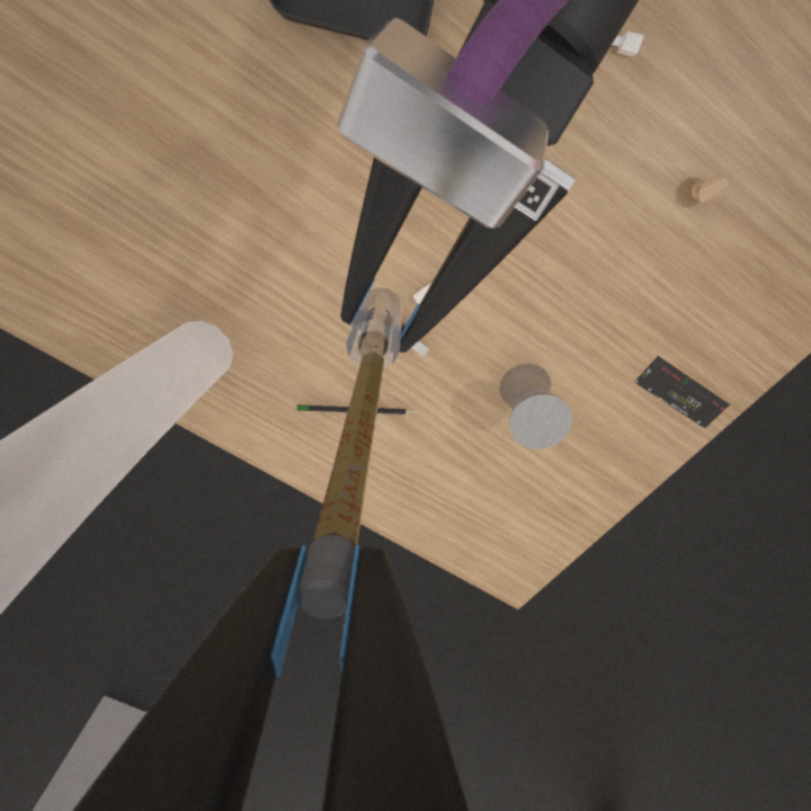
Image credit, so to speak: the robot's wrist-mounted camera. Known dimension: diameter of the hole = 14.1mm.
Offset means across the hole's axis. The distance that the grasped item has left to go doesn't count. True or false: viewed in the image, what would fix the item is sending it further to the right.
False
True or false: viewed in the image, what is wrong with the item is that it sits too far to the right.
True
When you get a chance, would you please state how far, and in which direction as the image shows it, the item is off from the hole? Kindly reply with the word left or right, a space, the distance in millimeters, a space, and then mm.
right 1.5 mm
